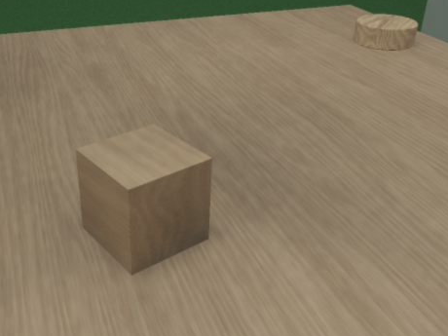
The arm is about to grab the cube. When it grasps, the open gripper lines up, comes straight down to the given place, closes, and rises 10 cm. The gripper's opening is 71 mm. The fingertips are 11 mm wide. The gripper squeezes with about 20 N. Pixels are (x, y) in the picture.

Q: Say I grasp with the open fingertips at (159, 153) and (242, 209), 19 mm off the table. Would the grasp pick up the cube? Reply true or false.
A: false
